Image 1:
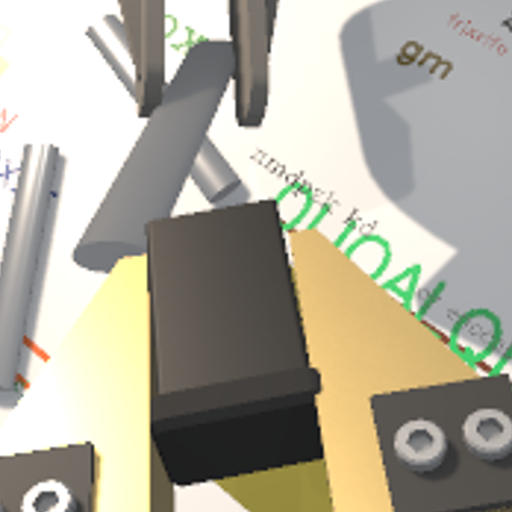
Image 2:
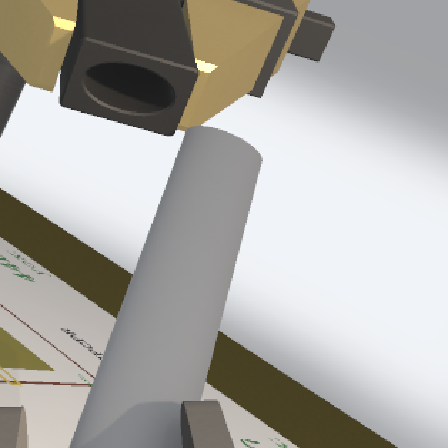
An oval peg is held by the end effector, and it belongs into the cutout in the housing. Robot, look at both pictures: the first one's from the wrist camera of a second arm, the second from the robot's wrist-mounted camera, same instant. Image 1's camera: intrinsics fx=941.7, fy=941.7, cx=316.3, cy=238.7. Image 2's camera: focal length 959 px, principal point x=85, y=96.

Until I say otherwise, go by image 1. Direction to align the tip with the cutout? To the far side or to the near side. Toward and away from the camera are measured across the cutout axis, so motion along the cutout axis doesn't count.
Near side
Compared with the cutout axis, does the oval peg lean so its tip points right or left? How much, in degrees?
16° left
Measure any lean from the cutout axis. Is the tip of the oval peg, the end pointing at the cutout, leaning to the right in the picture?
No
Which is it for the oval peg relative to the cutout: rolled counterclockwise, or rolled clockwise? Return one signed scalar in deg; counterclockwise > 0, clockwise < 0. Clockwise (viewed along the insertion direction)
0
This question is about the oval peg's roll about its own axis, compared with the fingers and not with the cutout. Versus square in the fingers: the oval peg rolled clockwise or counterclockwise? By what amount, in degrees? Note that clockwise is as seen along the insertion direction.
18° clockwise
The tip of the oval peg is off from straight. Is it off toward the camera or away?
toward
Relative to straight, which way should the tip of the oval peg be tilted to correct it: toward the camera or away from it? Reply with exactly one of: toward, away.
away
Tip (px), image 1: x=111, y=257
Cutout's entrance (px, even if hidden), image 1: x=217, y=237
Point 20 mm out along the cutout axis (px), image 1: x=205, y=153
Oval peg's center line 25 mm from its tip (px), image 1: x=150, y=180
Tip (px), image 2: x=223, y=146
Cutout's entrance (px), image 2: x=128, y=89
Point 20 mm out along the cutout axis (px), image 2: x=135, y=151
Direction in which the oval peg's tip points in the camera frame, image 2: [0.30, -0.56, 0.77]
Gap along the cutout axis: 3 mm
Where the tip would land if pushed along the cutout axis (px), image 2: x=220, y=136
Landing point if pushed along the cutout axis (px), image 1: x=111, y=273
